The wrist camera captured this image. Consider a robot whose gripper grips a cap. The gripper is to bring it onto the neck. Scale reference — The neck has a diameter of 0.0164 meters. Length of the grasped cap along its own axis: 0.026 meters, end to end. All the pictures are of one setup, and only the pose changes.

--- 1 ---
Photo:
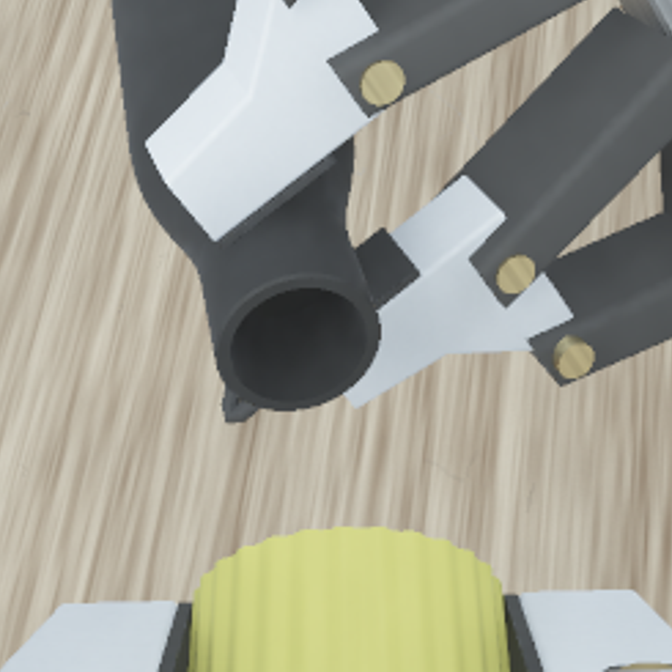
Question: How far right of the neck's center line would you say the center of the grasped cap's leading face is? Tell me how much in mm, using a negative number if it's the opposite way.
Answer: -1.6
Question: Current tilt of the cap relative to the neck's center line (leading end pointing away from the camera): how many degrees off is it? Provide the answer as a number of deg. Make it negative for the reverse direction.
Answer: -15
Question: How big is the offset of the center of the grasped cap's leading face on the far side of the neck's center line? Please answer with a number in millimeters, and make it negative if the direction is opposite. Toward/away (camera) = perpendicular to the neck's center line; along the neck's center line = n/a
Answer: -1.1
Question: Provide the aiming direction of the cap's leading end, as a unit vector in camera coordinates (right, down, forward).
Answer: [-0.03, -0.66, 0.75]

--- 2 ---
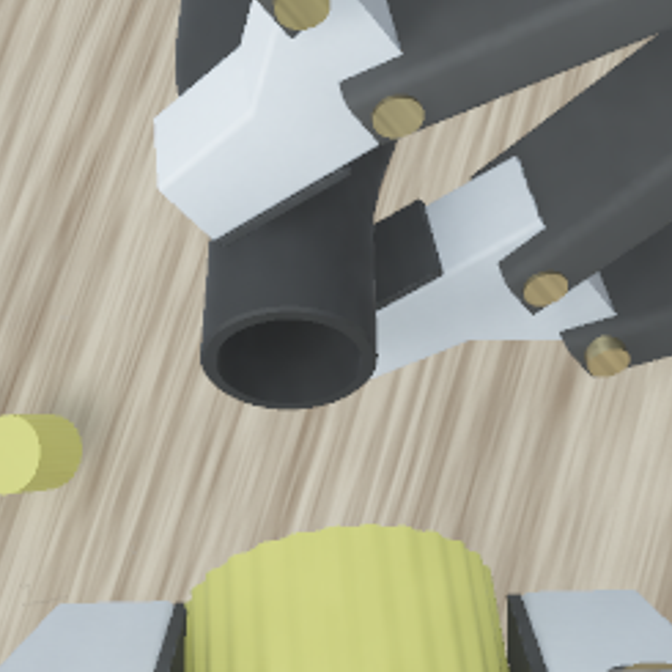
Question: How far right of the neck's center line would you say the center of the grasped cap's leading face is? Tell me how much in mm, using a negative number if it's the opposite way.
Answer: 4.3
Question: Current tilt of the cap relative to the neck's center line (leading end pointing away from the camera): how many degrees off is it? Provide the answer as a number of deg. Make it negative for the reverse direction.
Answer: 0
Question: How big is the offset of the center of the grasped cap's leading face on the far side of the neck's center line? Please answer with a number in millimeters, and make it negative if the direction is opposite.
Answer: -6.0
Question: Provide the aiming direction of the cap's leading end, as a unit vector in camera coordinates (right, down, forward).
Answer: [-0.11, -0.65, 0.75]

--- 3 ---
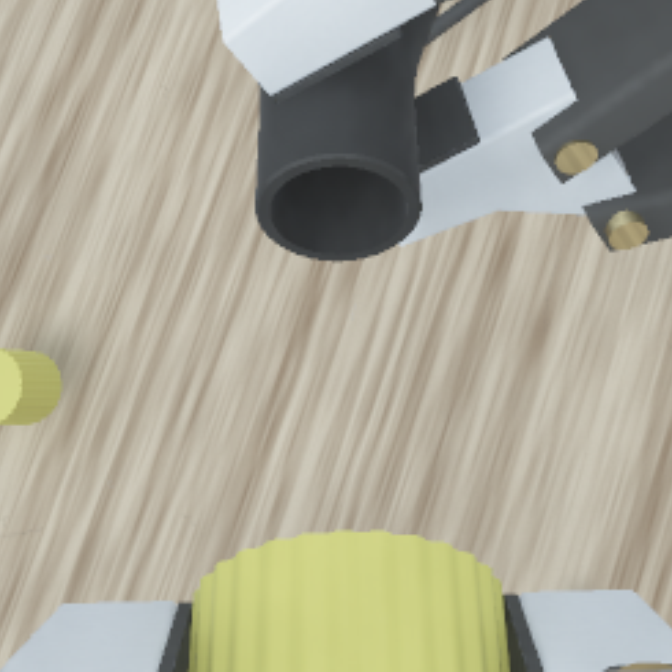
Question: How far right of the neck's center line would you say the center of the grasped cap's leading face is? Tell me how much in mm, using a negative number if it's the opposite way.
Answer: 0.4
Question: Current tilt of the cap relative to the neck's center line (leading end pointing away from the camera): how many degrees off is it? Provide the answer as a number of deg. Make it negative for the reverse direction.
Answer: -1
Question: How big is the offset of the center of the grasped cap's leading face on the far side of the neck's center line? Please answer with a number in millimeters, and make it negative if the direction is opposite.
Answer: -1.9
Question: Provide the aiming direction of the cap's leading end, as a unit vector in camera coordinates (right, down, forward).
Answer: [-0.03, -0.68, 0.73]

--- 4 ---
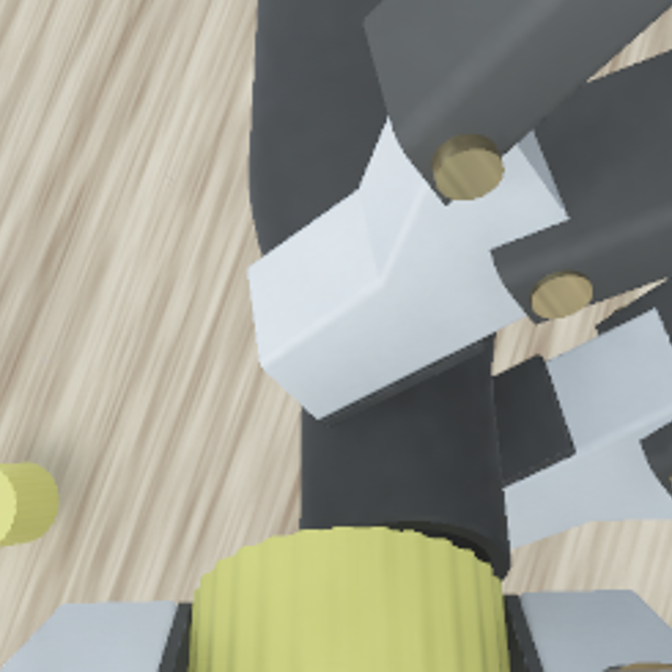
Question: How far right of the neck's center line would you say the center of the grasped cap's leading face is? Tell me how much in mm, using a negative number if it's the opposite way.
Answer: -4.4
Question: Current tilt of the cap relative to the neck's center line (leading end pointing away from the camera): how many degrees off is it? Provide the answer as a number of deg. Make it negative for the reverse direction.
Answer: 0
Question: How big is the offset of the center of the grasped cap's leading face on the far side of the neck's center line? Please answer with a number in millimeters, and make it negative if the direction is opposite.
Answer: -0.8
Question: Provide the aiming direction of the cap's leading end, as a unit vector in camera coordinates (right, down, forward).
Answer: [-0.03, -0.66, 0.75]

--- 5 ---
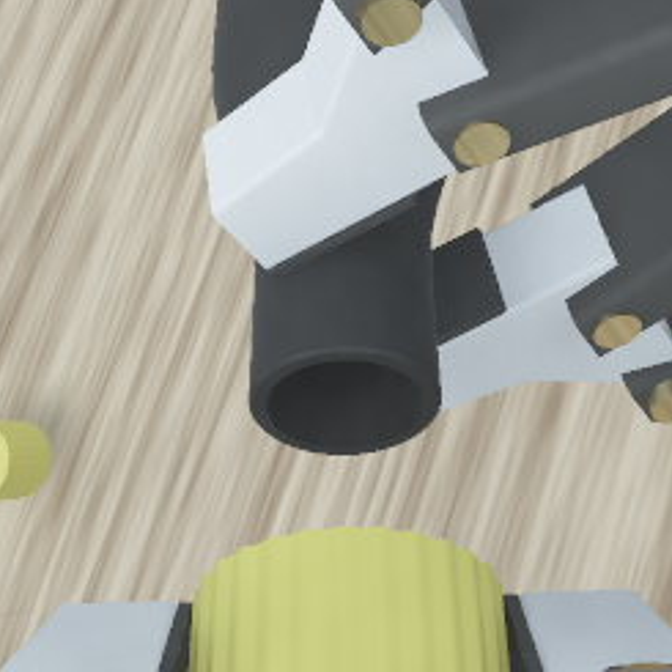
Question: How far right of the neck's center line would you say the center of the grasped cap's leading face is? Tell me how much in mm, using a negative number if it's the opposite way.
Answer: 0.0
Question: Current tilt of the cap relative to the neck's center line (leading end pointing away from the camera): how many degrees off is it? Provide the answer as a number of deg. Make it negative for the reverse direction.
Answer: 0
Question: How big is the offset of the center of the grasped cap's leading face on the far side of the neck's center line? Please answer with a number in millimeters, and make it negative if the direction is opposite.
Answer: 0.0
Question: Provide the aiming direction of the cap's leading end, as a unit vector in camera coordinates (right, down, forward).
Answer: [-0.03, -0.66, 0.75]

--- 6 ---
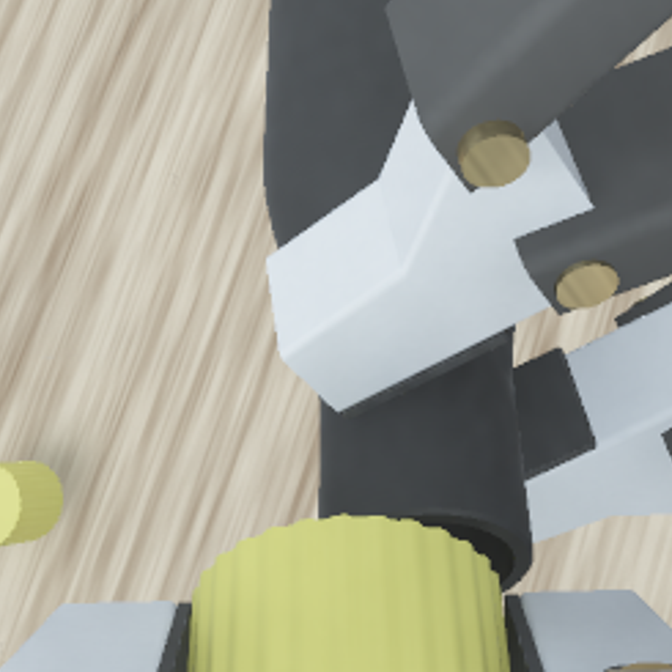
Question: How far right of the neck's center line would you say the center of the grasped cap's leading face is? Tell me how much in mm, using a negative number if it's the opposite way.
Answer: -6.1
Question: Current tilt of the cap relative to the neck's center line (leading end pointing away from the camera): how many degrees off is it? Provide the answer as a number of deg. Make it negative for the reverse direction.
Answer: 4
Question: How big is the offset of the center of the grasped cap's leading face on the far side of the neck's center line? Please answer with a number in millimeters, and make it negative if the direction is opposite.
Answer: 1.0
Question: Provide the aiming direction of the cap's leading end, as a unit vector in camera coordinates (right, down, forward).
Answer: [-0.04, -0.60, 0.80]

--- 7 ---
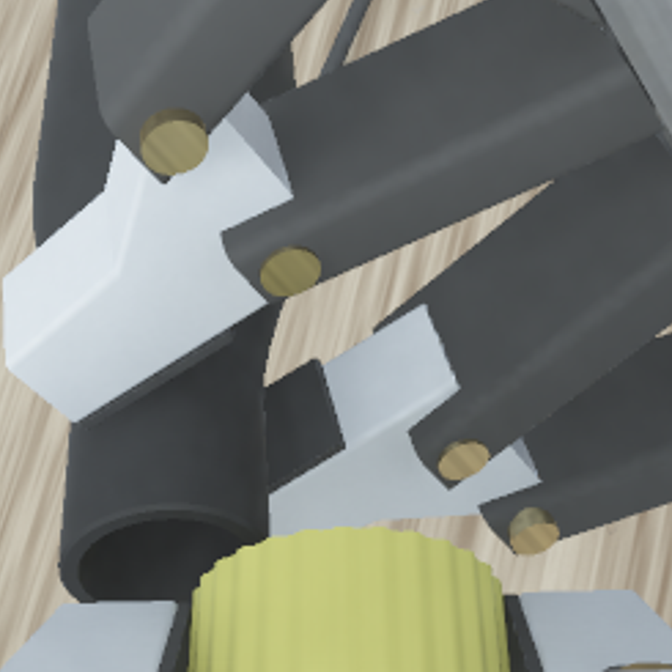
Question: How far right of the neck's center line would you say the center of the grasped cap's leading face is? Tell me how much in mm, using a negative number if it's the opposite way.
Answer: 13.7
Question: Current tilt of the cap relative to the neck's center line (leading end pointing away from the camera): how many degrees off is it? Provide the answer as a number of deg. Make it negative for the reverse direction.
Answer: -5
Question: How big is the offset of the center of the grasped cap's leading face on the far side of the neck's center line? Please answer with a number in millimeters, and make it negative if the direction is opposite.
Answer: -1.3
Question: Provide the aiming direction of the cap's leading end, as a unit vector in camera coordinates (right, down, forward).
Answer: [-0.03, -0.66, 0.75]

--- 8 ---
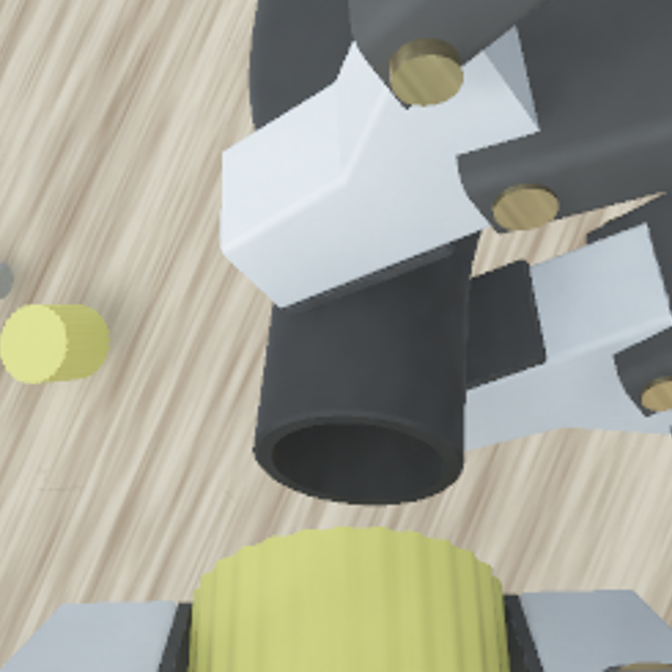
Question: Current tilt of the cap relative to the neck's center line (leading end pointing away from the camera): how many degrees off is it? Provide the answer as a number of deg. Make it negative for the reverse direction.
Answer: 6
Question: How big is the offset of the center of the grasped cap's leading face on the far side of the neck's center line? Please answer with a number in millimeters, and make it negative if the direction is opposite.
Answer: 4.5
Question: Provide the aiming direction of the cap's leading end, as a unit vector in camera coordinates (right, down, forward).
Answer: [-0.03, -0.66, 0.75]
